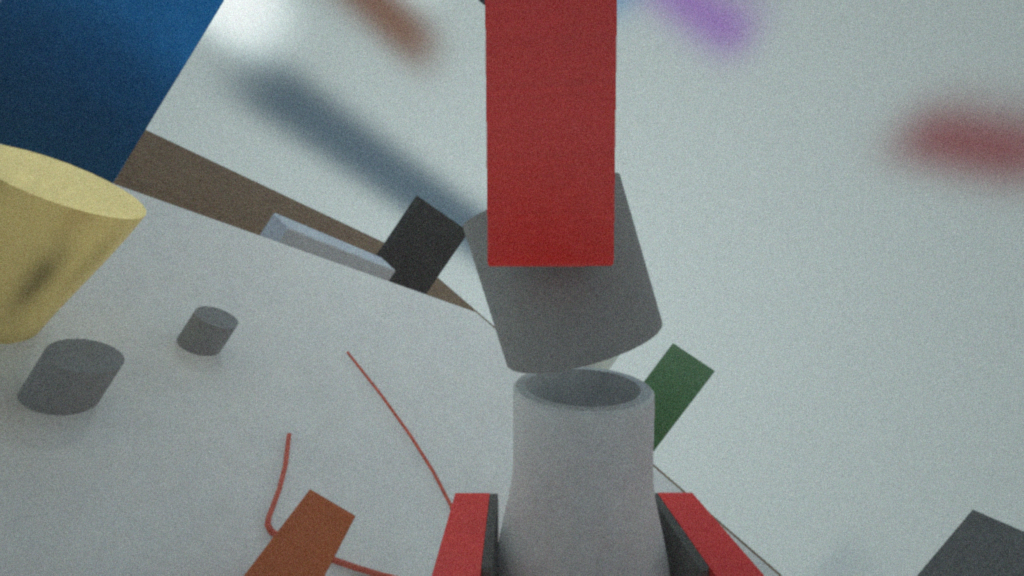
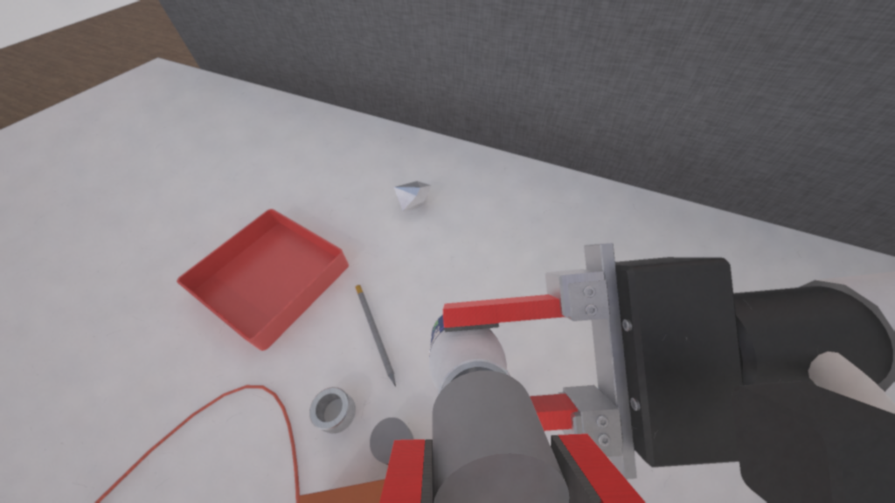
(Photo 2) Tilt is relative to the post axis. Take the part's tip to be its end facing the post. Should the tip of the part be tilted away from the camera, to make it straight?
Yes

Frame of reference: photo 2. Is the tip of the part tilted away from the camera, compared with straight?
No
